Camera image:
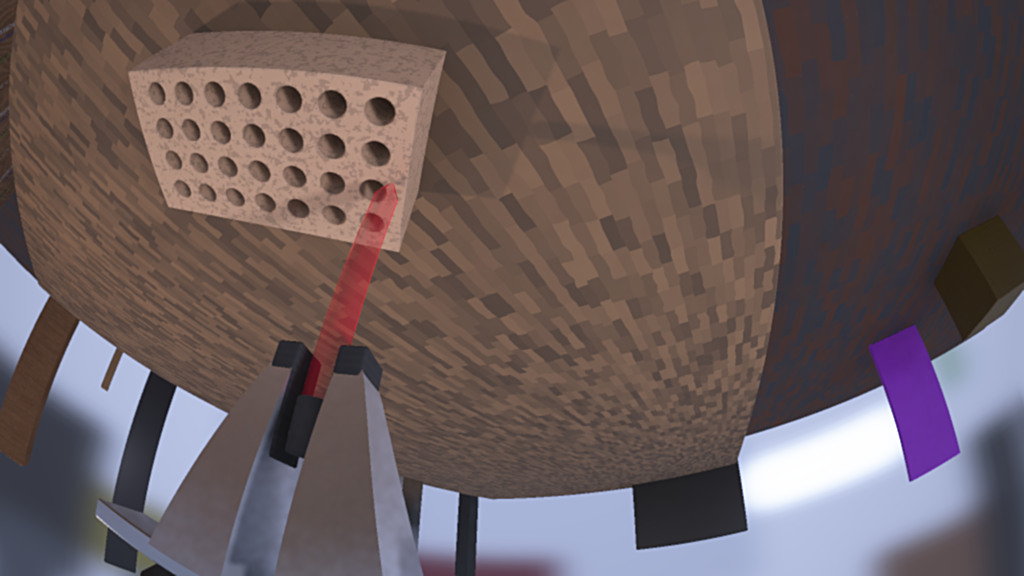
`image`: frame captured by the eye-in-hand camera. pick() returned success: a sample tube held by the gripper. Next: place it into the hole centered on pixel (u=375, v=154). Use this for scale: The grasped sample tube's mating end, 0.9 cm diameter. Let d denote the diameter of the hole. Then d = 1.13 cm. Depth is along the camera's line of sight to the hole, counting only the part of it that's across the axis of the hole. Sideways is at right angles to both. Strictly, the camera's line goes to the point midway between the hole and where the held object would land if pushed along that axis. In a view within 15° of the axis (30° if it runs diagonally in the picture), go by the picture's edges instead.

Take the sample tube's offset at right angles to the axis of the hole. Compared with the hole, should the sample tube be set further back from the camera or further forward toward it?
Further forward
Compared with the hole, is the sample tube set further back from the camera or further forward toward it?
Further back
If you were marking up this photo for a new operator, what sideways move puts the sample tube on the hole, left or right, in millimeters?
Left, 10.7 mm
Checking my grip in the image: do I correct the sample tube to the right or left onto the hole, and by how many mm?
Left, 10.7 mm
